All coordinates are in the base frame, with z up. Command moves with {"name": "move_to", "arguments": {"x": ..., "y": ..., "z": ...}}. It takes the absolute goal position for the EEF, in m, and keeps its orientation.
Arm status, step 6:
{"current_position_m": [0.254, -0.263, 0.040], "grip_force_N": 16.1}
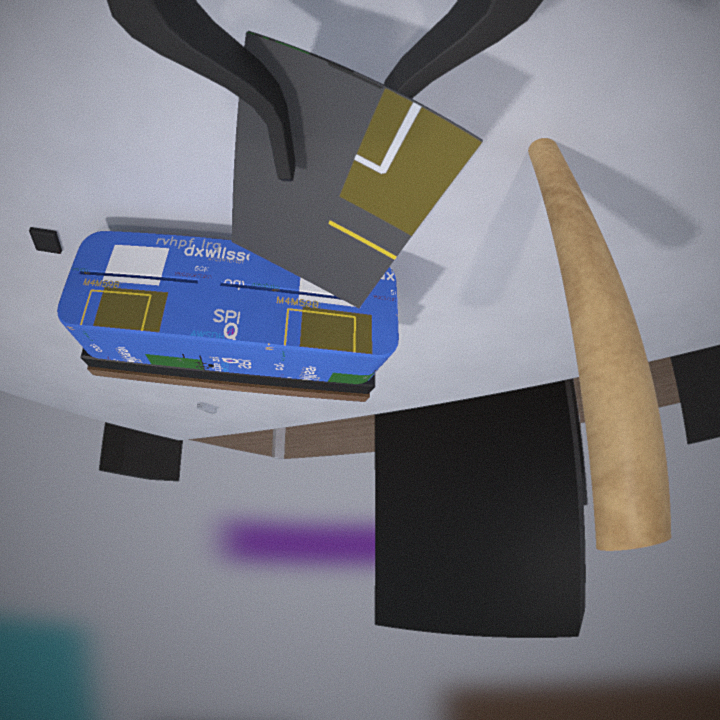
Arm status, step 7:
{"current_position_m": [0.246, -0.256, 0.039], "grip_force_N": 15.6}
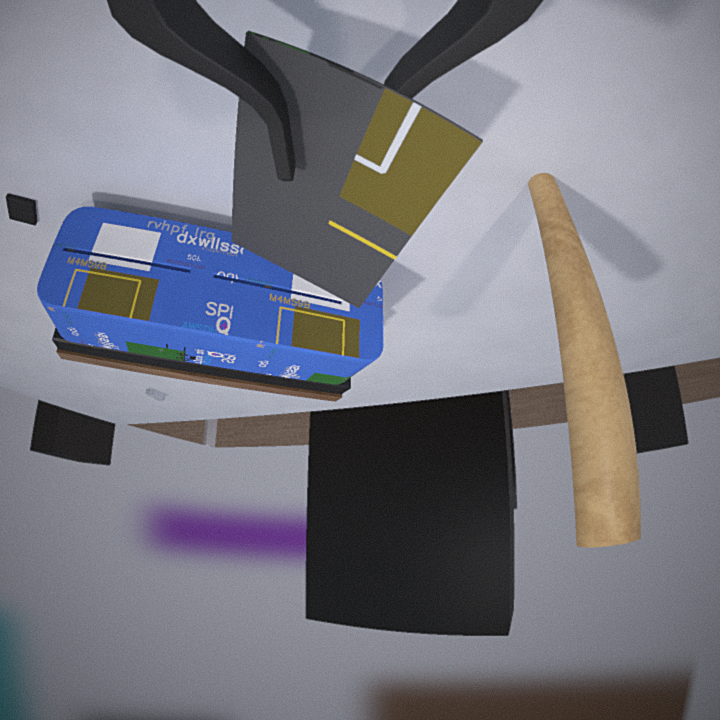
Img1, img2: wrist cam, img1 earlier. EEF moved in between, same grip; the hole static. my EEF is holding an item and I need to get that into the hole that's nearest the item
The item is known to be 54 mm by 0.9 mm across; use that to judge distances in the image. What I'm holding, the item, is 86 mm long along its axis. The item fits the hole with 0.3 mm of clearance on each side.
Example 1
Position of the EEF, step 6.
[0.254, -0.263, 0.040]
